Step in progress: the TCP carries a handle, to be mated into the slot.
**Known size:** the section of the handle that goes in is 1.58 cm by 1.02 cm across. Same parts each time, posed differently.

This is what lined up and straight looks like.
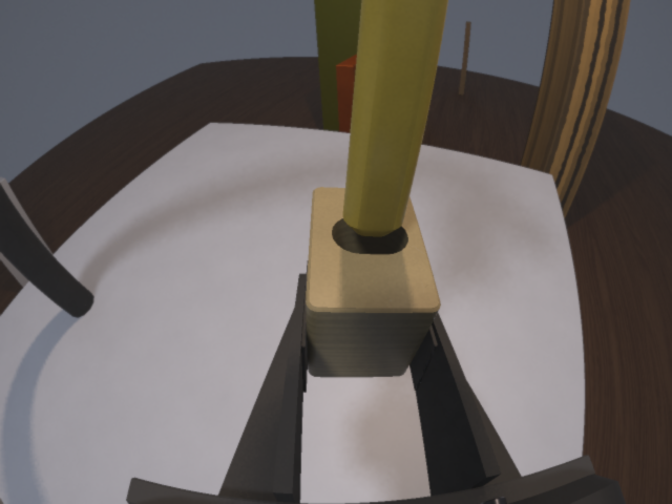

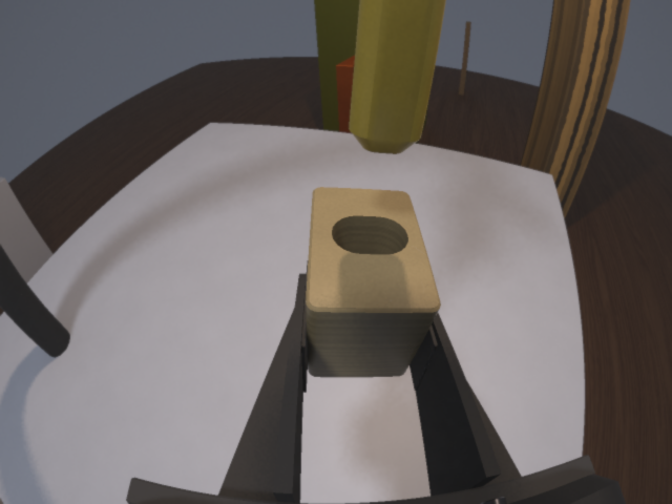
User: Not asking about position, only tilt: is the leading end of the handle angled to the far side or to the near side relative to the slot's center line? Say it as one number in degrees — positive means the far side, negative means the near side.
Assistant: 0
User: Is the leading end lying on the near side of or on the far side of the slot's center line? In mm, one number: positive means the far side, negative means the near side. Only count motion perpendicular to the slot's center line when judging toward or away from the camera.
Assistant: 0.3
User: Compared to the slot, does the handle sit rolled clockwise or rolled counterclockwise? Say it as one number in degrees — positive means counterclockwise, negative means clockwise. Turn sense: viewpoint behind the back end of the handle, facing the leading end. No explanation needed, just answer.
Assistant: 0
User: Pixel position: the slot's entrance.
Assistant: (370, 234)
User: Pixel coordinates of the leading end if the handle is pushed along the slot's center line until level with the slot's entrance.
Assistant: (369, 233)
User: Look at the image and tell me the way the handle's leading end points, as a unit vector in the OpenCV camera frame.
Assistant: [-0.06, 0.70, 0.71]
